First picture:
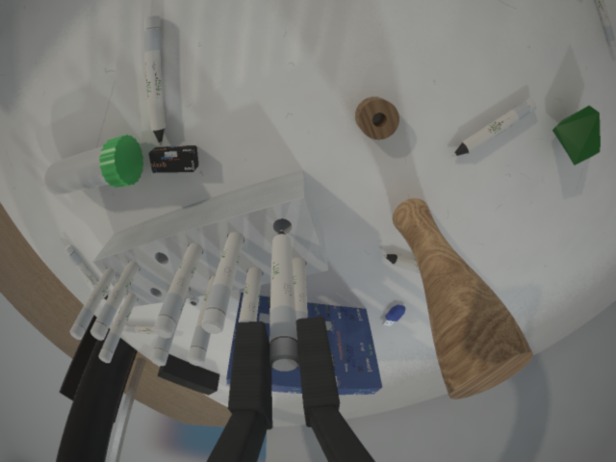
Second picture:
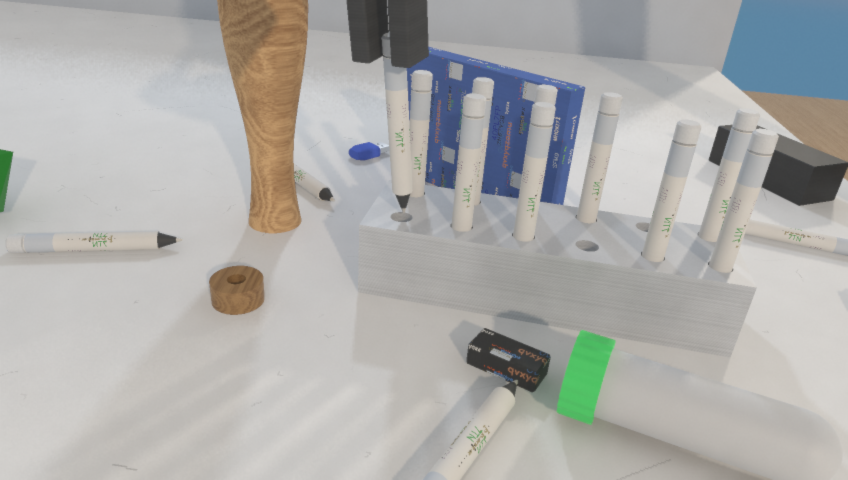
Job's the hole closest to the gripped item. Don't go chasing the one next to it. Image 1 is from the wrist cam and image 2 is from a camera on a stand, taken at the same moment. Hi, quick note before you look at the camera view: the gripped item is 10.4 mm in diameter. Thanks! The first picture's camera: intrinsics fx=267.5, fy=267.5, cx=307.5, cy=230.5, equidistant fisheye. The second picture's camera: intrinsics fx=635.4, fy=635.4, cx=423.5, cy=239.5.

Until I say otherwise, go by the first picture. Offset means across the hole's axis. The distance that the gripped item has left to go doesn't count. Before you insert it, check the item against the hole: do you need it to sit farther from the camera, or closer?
Closer
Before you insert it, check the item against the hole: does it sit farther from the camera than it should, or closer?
Farther
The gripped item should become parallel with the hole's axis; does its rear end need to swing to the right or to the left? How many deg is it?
3° left
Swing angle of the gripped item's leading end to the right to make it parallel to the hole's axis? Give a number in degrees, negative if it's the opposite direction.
+3
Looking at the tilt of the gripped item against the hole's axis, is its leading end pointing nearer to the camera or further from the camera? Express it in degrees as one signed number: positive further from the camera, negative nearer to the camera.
+6
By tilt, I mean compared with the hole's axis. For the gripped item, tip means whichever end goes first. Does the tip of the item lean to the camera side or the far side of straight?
It leans to the far side, by 6°.
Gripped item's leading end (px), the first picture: [281, 230]
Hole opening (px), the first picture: [282, 226]
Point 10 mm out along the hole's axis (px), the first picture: [281, 236]
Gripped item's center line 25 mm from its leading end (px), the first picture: [281, 254]
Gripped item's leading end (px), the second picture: [403, 212]
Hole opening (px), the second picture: [401, 217]
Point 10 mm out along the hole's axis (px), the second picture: [402, 199]
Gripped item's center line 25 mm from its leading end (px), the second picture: [401, 169]
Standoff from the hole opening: 2.2 mm
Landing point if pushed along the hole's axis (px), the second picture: [403, 216]
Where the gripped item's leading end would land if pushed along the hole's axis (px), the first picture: [281, 228]
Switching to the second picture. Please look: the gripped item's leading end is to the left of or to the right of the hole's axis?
Right
